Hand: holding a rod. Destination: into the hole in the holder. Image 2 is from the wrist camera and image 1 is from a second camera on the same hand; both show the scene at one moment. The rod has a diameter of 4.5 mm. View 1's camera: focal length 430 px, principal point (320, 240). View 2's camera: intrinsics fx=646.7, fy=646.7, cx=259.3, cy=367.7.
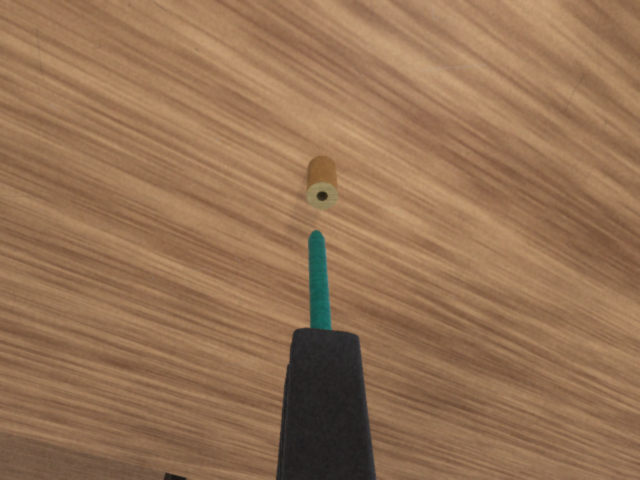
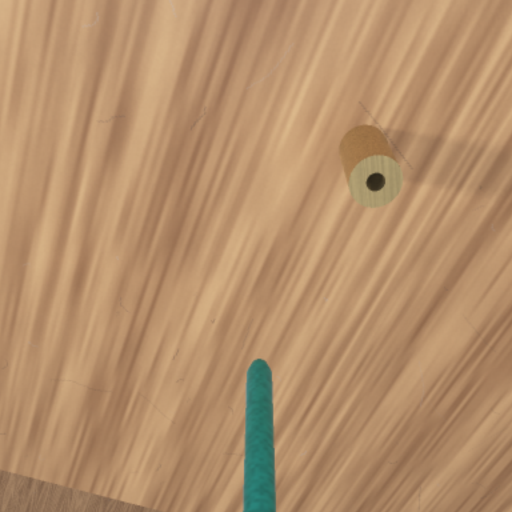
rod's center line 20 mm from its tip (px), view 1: (318, 285)
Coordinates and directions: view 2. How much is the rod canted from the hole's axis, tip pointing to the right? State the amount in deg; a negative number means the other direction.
-0.6
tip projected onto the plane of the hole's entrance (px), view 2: (259, 206)
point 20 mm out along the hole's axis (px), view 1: (322, 221)
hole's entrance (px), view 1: (322, 196)
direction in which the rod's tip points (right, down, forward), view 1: [-0.04, -0.61, 0.80]
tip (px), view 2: (259, 365)
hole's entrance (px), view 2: (375, 182)
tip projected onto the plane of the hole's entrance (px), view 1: (317, 129)
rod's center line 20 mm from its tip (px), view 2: (259, 438)
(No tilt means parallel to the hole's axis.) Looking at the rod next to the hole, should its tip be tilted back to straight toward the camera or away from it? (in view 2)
Its tip should be tilted back toward the camera.
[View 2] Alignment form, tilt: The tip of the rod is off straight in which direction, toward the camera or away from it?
The tip is off straight by 2.0° away from the camera.
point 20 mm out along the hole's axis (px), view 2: (387, 213)
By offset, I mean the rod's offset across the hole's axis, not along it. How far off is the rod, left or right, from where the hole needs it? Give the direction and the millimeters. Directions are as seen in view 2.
31.3 mm left
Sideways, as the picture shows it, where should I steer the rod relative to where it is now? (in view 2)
Further right
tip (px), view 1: (316, 234)
